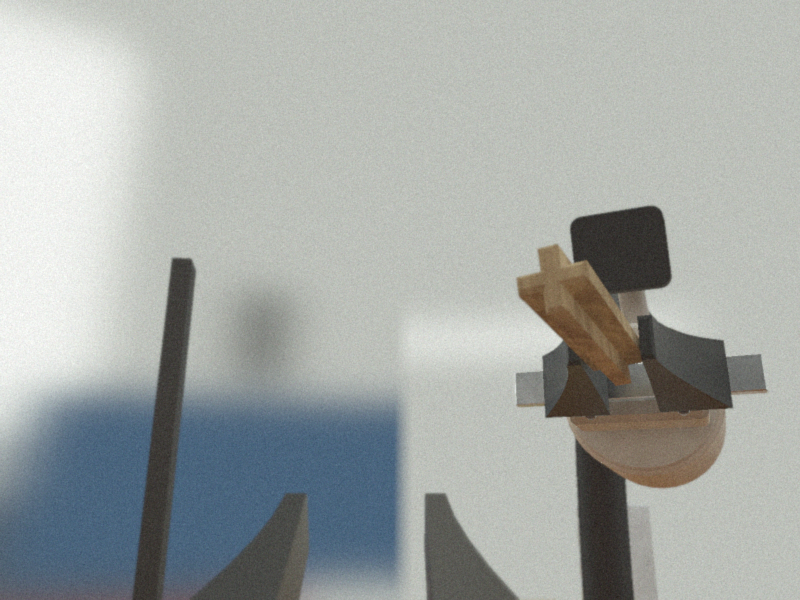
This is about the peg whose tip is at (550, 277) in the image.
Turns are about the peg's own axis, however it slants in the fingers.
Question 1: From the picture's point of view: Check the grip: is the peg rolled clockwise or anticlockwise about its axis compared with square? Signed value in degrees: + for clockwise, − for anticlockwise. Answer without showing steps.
-5
